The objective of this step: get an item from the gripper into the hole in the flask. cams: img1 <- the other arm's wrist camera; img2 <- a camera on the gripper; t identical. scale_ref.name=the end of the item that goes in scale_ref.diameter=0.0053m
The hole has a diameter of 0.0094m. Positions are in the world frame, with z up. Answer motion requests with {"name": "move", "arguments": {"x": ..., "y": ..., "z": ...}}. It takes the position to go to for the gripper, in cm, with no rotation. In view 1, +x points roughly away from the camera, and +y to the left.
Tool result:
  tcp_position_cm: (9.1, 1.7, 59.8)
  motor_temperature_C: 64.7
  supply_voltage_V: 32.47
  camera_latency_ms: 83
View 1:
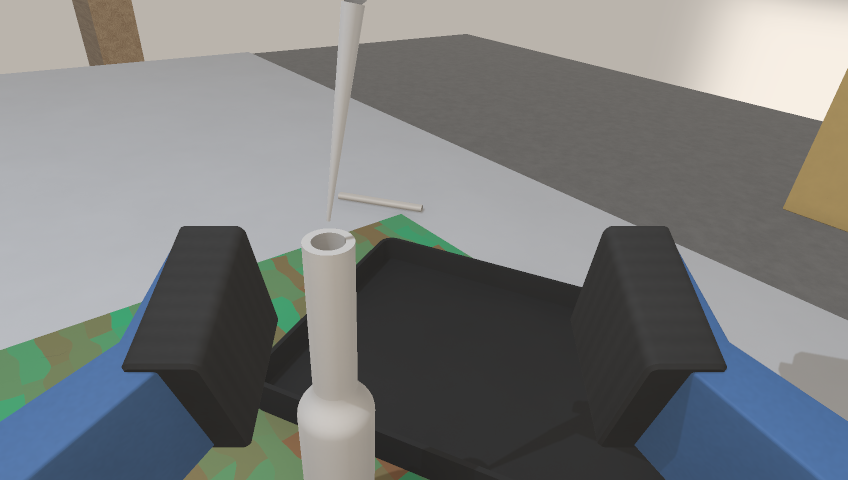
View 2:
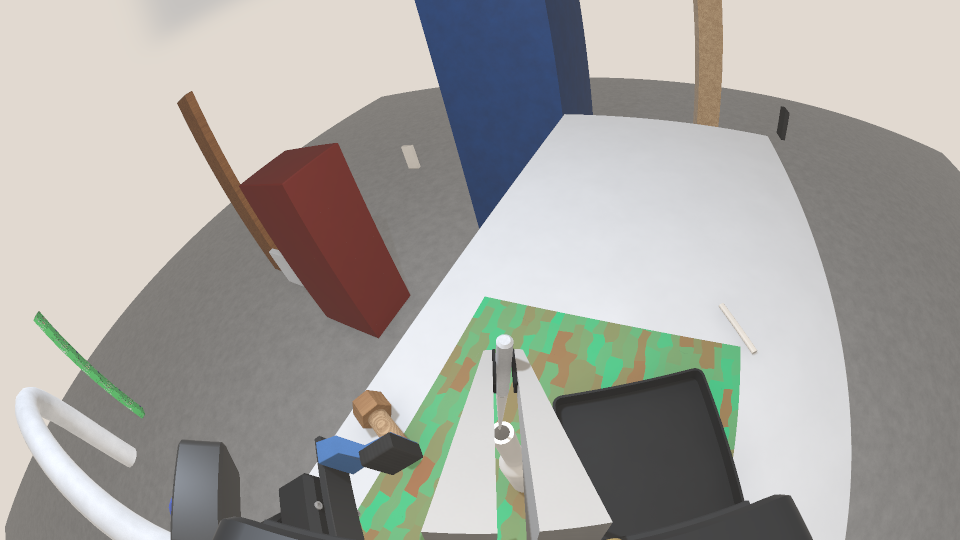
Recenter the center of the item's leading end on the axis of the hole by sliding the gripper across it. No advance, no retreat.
{"name": "move", "arguments": {"x": 9.1, "y": 1.7, "z": 59.8}}
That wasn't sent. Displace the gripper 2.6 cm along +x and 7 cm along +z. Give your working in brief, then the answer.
Now at (9.1, 1.7, 59.8)
Move by (2.6, 0.0, 7.0)
x: 9.1 + 2.6 = 11.7
y: 1.7 + 0.0 = 1.7
z: 59.8 + 7.0 = 66.8
So: {"name": "move", "arguments": {"x": 11.7, "y": 1.7, "z": 66.8}}
